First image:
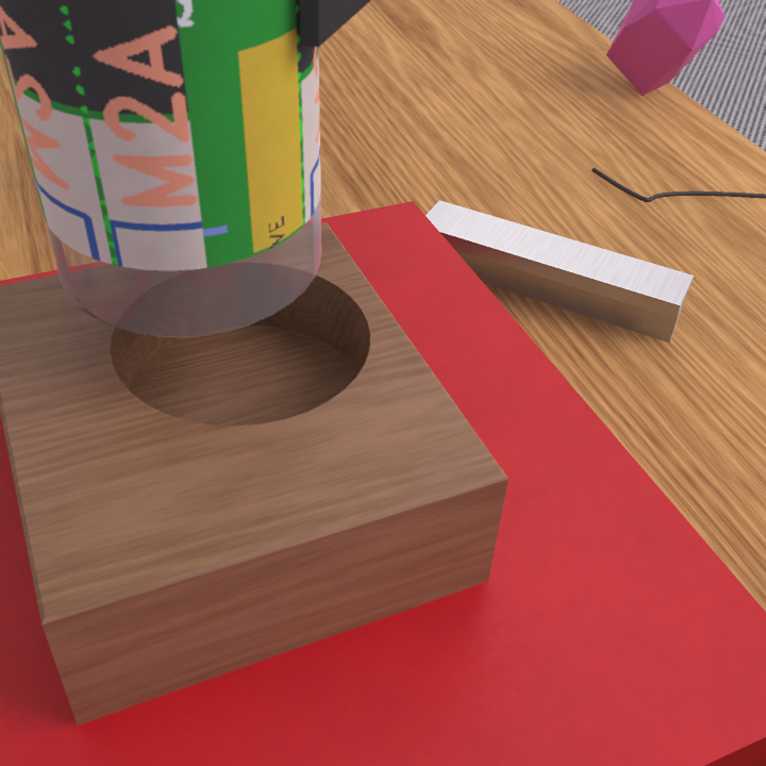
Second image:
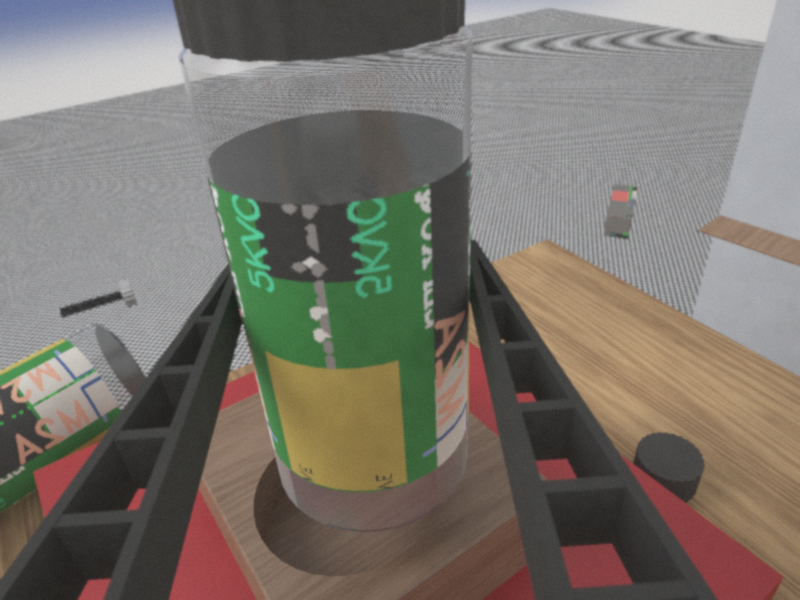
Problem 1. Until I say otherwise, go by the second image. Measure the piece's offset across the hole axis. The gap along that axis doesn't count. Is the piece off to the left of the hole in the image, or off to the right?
It's off to the right.
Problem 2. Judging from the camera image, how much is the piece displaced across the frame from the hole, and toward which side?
10.4 mm toward the right
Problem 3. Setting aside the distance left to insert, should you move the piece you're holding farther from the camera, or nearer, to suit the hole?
Farther
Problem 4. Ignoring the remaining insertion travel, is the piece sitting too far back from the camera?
No.
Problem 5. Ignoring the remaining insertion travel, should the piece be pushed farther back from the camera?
Yes.
